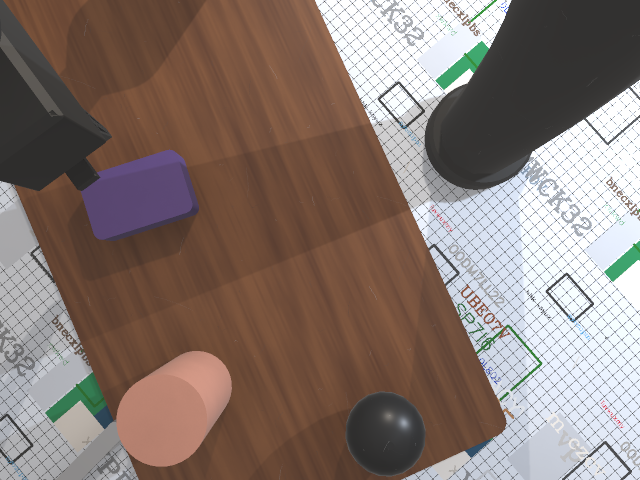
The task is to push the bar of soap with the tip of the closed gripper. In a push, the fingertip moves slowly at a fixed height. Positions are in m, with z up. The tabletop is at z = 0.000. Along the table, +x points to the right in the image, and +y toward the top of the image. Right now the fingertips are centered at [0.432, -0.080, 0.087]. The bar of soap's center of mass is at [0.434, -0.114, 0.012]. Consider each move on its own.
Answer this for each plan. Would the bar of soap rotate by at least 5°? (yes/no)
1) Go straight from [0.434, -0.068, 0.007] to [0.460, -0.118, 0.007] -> yes
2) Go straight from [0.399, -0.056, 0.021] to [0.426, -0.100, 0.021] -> no
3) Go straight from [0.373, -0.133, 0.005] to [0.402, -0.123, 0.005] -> no
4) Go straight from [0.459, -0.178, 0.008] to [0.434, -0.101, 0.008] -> yes
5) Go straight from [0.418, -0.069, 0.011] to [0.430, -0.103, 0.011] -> no
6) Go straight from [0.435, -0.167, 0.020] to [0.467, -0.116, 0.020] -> yes
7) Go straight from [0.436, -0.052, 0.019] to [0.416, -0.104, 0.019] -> yes
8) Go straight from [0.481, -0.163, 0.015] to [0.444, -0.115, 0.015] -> yes
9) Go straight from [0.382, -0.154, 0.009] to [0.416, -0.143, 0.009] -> yes
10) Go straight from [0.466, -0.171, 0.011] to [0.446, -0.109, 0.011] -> yes
